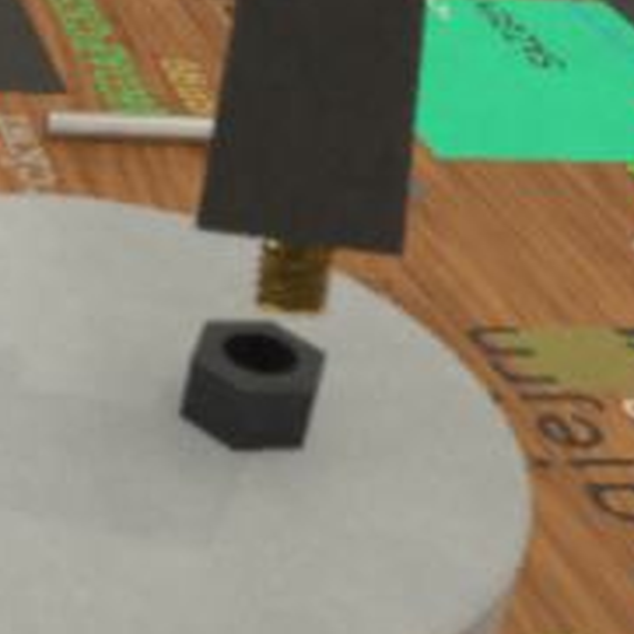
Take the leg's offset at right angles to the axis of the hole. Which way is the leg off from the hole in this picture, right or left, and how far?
Right, 2.4 mm

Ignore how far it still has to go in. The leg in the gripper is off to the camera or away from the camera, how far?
To the camera, 9.4 mm.

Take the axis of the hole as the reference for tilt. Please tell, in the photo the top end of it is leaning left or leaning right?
left

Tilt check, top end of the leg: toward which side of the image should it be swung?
Right

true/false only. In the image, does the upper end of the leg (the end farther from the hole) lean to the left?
true

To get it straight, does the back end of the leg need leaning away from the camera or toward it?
Toward the camera

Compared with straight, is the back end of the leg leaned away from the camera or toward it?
Away from the camera

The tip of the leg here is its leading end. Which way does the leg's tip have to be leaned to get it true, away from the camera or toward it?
Away
